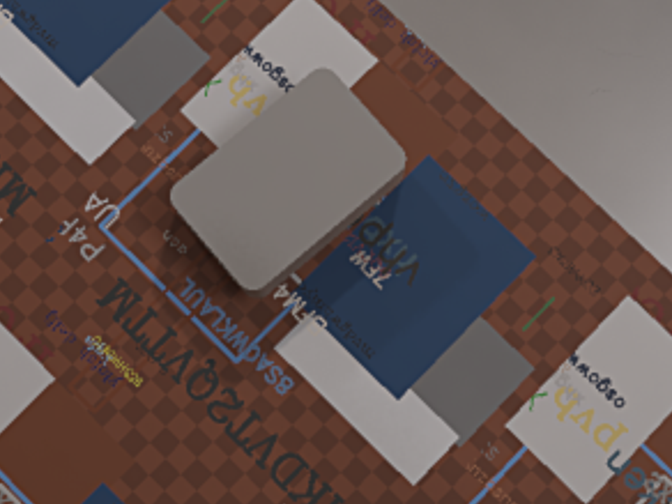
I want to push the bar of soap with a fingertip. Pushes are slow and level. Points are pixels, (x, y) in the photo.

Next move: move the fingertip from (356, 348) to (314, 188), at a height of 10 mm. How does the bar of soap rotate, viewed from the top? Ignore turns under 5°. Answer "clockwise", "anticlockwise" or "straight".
anticlockwise

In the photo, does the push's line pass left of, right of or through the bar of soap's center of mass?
Right of it
